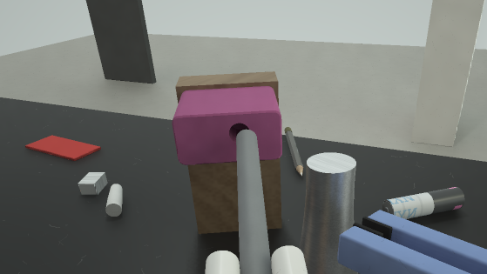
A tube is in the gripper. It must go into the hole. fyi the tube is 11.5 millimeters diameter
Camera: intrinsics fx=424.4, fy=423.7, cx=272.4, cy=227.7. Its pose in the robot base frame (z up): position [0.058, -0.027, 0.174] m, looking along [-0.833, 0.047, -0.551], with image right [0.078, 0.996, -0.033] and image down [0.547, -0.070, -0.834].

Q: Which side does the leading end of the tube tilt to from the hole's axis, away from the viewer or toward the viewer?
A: Toward
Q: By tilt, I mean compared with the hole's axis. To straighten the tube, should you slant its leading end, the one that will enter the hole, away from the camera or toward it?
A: away
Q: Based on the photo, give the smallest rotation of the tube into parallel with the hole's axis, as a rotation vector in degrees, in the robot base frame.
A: [0, -6, 0]
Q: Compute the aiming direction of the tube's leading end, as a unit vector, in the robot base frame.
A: [-1.00, 0.00, 0.10]
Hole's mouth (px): (239, 133)
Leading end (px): (246, 139)
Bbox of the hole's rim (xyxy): [229, 123, 250, 143]
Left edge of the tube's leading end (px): (236, 139)
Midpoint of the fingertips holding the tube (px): (255, 266)
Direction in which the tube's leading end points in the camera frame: [-0.08, -0.62, 0.78]
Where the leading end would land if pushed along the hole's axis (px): (246, 132)
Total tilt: 6 degrees
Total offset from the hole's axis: 3.7 mm
